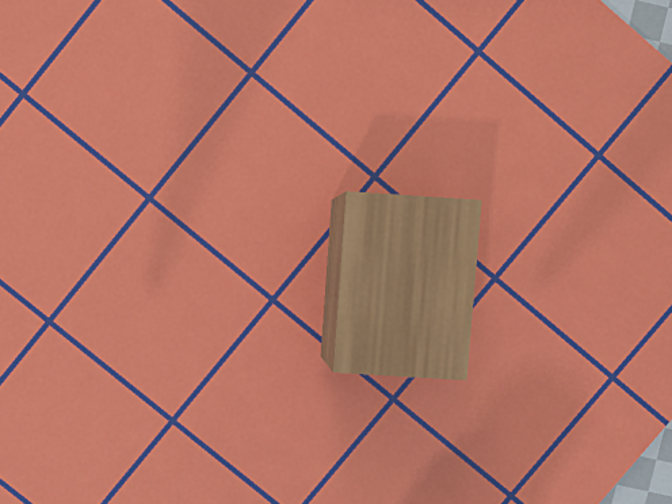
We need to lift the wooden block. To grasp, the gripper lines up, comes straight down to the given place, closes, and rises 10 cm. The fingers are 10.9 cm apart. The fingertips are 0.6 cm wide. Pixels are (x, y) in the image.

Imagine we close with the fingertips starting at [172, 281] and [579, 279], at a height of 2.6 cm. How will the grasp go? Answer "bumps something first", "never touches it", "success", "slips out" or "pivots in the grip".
never touches it
